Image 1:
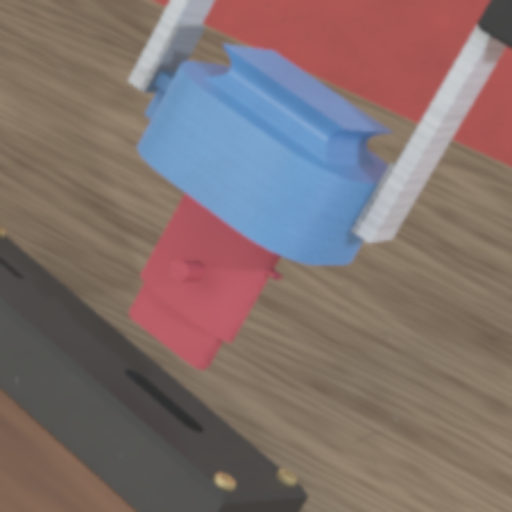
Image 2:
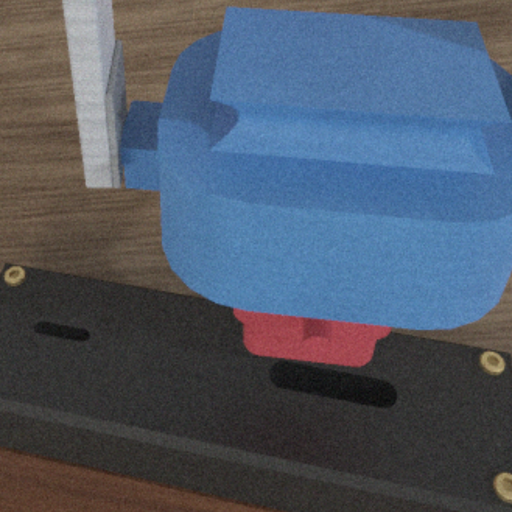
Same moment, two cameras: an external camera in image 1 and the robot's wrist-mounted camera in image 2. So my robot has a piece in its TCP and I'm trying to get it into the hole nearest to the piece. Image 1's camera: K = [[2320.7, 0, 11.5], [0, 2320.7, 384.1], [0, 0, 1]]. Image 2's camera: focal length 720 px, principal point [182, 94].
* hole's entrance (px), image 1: [164, 400]
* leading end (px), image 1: [166, 341]
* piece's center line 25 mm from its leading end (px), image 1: [212, 260]
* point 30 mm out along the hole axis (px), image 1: [218, 304]
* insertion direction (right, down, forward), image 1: [-0.44, 0.82, 0.37]
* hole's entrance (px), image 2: [332, 383]
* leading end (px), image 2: [306, 349]
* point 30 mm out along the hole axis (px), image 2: [349, 301]
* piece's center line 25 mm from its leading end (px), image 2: [318, 274]
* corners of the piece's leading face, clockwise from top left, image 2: [247, 331], [366, 344], [367, 368], [246, 353]
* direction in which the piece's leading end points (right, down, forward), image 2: [0.01, 0.80, 0.60]
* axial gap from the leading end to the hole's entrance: 13.8 mm
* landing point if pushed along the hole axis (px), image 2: [300, 384]
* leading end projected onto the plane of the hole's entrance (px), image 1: [142, 385]

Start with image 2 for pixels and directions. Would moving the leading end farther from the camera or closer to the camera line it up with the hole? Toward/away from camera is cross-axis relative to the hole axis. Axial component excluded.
farther

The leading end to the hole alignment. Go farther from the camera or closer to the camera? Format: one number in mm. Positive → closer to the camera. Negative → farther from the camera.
-2.3

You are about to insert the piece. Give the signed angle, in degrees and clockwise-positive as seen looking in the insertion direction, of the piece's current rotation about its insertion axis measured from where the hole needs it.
-4.7°

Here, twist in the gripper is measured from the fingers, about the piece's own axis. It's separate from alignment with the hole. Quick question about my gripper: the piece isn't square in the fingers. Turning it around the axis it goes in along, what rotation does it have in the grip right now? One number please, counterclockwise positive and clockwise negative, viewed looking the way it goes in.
-6.5°

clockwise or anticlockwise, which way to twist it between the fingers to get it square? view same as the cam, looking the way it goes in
anticlockwise

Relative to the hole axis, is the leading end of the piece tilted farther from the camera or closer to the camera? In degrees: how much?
0.0°

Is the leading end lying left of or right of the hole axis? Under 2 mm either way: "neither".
left

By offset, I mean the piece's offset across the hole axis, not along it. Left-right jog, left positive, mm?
-6.8 mm

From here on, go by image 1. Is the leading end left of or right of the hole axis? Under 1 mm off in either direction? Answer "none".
left

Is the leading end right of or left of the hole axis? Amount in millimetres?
6.8 mm left
